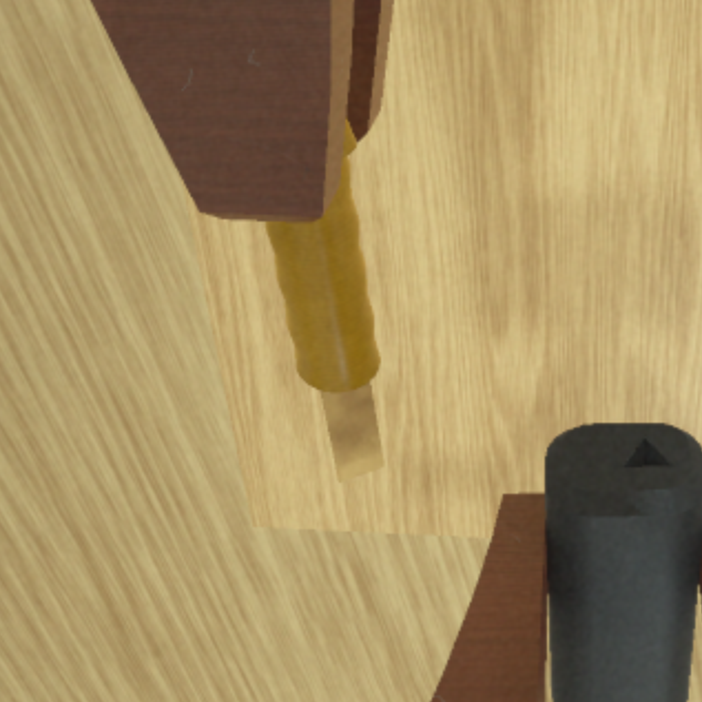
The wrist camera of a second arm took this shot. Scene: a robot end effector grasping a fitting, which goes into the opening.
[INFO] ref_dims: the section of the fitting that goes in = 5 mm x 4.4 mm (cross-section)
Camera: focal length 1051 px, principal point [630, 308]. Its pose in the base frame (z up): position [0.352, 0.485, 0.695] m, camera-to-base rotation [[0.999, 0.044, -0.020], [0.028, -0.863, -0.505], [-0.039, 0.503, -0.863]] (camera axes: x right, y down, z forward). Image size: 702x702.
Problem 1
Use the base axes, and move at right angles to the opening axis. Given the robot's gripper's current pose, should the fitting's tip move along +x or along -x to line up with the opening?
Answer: +x
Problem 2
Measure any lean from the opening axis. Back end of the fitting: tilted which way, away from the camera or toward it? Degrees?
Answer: Toward the camera, 2°
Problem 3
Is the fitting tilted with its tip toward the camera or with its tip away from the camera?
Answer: It's tilted 2° with its tip away from the camera.
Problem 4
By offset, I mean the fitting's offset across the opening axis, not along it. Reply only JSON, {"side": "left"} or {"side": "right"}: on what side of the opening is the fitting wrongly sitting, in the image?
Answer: {"side": "left"}
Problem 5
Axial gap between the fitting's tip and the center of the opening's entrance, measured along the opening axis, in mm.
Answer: 1.1 mm
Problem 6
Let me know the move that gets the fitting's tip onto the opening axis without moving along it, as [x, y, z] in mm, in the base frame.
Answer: [31.0, 0.4, -5.0]
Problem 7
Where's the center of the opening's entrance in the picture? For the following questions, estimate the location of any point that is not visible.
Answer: [646, 455]
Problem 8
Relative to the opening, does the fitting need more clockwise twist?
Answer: Yes.
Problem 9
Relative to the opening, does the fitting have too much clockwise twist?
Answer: No.
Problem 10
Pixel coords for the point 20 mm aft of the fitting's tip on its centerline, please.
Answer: [330, 319]
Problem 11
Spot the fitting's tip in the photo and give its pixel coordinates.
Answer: [357, 466]
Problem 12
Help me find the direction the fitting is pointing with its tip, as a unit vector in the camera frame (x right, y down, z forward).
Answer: [-0.03, 0.80, 0.60]
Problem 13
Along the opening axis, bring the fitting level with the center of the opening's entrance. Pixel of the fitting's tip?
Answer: [359, 474]
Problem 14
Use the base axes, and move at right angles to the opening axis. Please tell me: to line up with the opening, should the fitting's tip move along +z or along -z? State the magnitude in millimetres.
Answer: 5.0 mm -z
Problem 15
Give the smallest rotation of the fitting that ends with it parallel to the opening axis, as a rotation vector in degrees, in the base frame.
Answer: [-2, 0, 0]
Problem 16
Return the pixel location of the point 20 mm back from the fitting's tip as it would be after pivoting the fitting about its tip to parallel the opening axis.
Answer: [332, 315]
